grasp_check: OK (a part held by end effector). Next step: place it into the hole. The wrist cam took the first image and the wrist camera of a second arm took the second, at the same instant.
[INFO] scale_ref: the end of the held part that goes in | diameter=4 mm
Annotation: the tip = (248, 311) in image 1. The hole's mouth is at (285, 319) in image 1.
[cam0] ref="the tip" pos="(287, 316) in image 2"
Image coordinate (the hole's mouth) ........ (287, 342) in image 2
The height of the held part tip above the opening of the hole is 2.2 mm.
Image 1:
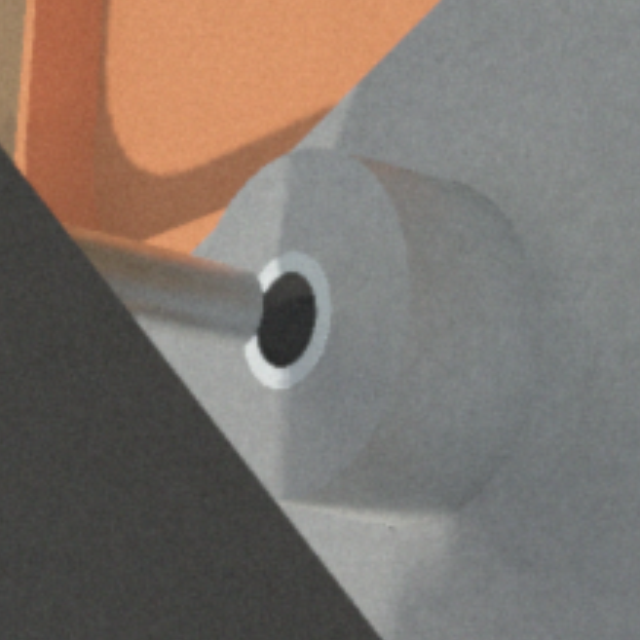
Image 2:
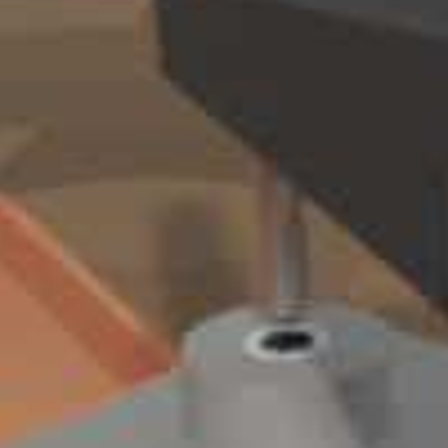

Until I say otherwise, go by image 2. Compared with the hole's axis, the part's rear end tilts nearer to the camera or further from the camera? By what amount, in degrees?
0.1° nearer
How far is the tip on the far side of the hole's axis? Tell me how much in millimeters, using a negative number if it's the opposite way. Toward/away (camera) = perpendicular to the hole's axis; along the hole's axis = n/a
0.0
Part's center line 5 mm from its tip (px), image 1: (158, 289)
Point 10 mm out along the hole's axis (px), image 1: (105, 276)
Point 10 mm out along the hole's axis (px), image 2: (280, 225)
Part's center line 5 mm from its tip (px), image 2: (284, 258)
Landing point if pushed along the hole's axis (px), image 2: (289, 341)
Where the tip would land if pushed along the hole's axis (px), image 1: (287, 320)
